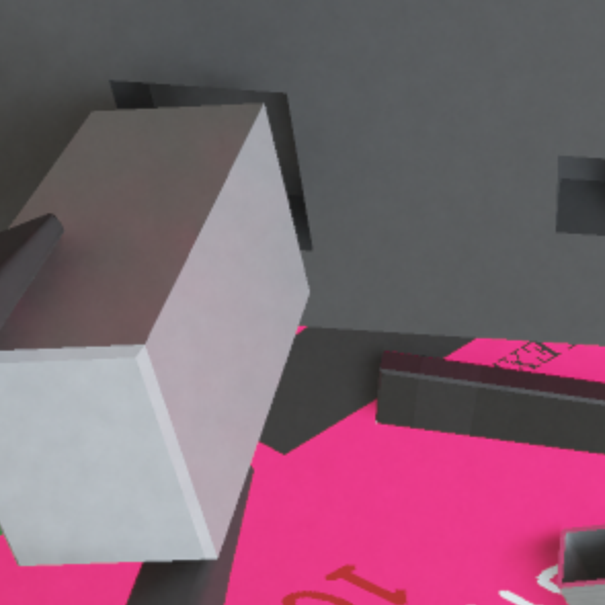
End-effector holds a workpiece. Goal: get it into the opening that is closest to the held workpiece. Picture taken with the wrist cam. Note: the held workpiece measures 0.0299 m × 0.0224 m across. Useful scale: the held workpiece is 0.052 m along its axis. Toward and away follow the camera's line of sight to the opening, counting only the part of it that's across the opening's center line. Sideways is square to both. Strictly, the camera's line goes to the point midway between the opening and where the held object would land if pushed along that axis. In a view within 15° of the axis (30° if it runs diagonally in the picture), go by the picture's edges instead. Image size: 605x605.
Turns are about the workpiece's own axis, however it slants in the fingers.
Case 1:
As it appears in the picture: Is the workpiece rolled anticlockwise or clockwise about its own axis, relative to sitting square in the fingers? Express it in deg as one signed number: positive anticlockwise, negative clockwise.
-19
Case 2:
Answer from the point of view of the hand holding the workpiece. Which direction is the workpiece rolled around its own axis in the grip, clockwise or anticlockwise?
Clockwise
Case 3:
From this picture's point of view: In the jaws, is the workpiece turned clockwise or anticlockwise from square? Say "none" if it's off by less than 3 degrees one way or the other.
Clockwise
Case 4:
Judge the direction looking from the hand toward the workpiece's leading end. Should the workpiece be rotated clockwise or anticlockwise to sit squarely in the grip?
Anticlockwise
